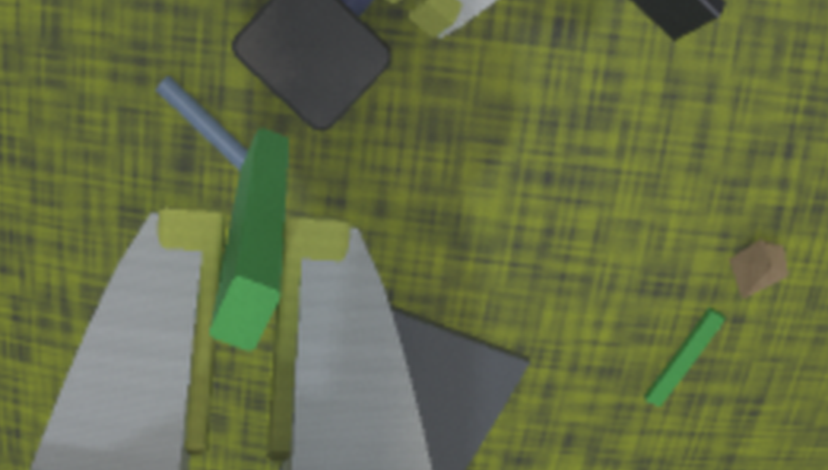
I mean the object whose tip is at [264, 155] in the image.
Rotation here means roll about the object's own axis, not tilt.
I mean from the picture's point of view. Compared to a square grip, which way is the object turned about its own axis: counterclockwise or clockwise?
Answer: Clockwise
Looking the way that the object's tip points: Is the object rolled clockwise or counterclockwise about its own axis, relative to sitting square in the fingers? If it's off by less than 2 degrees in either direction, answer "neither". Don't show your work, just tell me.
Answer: Clockwise
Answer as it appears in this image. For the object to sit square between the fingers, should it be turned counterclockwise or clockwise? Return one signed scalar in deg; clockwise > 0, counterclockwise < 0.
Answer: -18
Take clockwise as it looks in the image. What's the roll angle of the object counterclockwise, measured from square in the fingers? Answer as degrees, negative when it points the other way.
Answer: -18
